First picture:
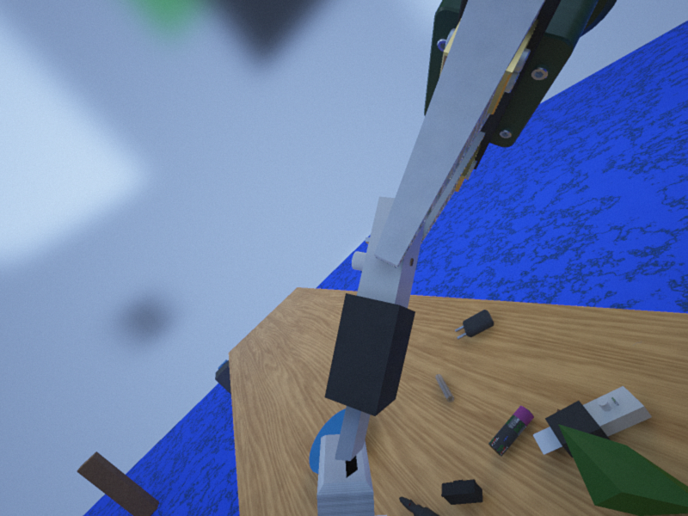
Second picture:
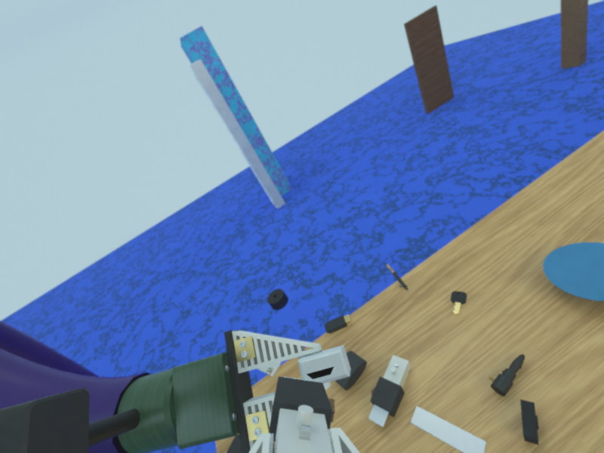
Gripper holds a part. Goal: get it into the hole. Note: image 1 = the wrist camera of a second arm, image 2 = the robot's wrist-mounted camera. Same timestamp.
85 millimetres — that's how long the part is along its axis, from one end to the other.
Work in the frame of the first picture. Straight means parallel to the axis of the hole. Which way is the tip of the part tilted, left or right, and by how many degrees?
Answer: Left, 16 degrees

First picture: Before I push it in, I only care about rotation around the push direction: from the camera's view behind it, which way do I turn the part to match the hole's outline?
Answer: Counterclockwise

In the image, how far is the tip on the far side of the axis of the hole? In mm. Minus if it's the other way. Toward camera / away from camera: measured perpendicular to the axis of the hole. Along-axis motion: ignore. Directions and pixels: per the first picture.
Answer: -14.6

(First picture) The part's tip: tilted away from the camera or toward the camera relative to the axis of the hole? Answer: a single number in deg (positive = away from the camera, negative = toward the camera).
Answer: -9

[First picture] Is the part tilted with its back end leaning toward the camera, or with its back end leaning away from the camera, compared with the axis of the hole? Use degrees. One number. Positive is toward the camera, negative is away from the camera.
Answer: -9
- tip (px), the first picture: (351, 451)
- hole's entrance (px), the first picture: (350, 458)
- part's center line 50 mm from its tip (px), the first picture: (383, 303)
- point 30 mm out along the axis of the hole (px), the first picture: (347, 379)
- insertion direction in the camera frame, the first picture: [0.04, 1.00, 0.01]
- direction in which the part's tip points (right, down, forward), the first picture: [-0.23, 0.96, -0.14]
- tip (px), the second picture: (297, 381)
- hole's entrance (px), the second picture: (320, 373)
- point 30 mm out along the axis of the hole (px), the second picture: (315, 381)
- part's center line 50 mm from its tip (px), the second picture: (300, 425)
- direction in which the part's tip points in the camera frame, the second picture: [-0.04, 0.12, 0.99]
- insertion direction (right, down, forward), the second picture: [0.18, 0.33, 0.93]
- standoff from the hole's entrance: 11.7 mm
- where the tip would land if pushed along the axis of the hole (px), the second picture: (301, 378)
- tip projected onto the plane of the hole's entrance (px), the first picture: (352, 486)
